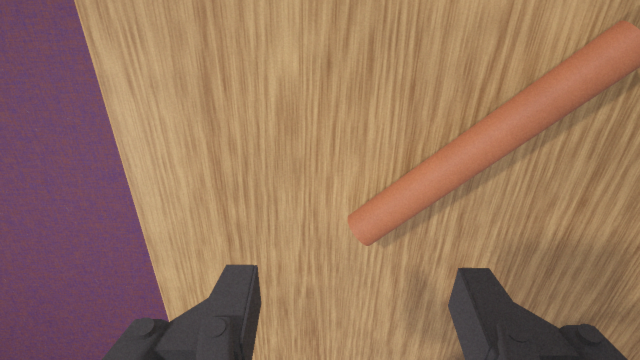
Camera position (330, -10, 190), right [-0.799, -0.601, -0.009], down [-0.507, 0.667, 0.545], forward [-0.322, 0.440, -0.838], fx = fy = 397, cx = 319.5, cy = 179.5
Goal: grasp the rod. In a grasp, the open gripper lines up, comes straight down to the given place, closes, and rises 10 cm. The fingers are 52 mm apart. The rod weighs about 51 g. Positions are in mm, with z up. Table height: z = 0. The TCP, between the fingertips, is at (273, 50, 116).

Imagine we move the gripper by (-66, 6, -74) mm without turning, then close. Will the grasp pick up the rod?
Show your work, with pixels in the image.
Open fingertips: (387, 231) and (494, 233)
Their height above the table: 42 mm
Way in: clear.
Between the pads: nothing. They close 21 mm short of it.
Answer: No.
